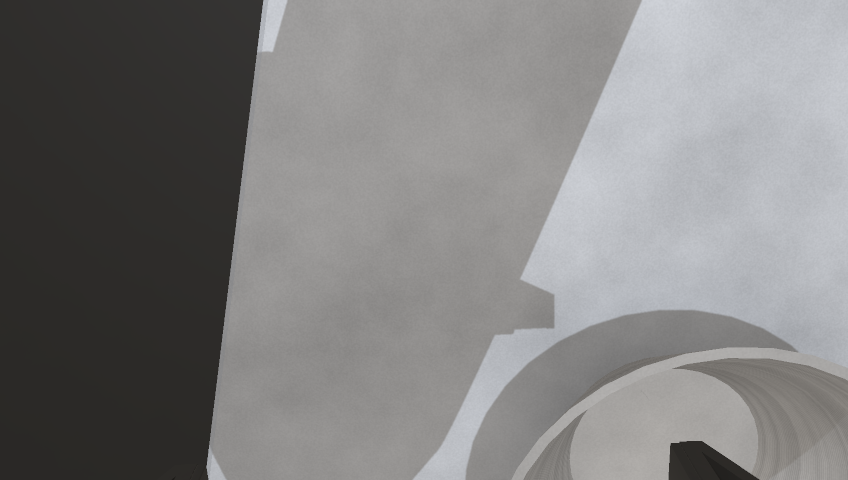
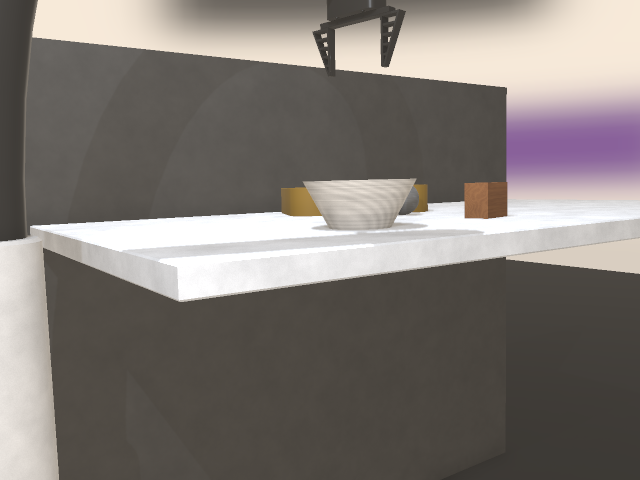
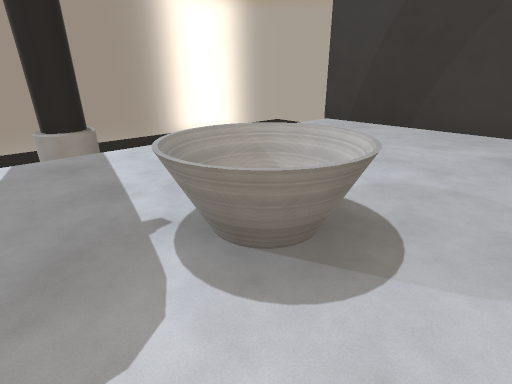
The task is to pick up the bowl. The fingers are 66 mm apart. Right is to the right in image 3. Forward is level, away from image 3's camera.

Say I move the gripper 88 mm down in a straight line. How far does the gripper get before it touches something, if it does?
All the way
